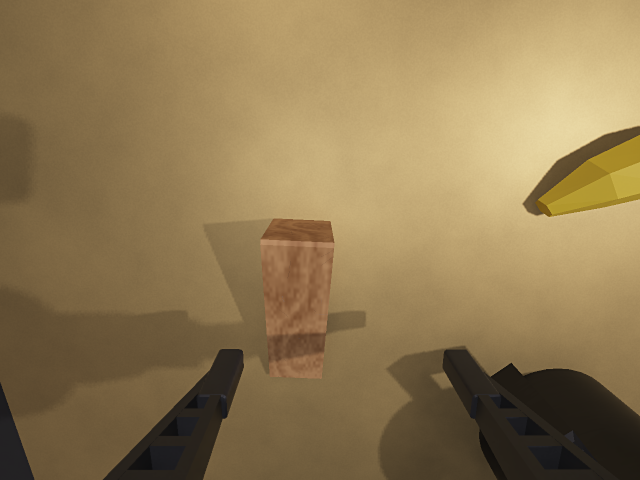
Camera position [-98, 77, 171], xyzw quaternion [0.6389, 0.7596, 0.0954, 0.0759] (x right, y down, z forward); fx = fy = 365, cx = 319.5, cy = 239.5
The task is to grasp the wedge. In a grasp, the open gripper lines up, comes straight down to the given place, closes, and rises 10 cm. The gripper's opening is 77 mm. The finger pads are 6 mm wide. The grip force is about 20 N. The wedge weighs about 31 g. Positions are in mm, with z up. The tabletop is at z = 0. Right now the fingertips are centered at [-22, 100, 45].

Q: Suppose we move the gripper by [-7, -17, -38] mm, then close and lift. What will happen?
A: It's held firmly, and lifts cleanly.

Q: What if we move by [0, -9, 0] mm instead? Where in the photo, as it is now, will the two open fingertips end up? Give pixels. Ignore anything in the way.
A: [221, 355] and [421, 355]
